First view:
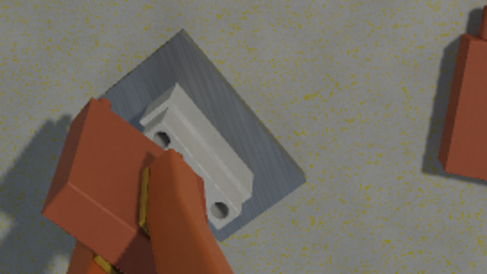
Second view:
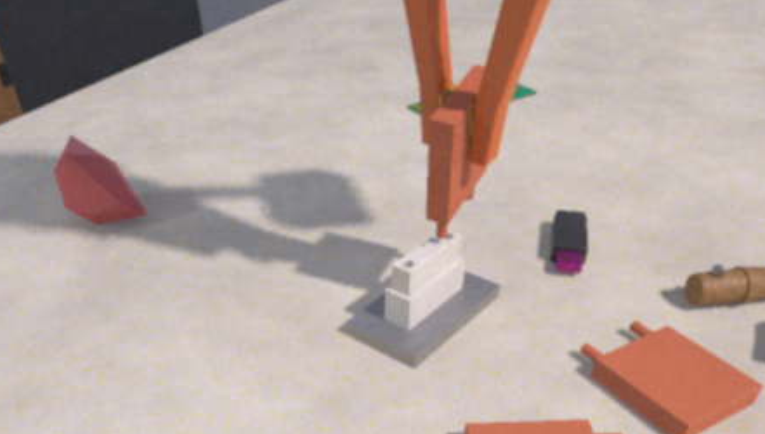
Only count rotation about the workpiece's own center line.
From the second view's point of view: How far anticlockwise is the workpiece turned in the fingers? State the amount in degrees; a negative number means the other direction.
11
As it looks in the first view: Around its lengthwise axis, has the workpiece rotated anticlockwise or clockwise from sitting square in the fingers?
anticlockwise
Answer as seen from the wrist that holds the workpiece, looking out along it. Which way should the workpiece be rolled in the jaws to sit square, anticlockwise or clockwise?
clockwise
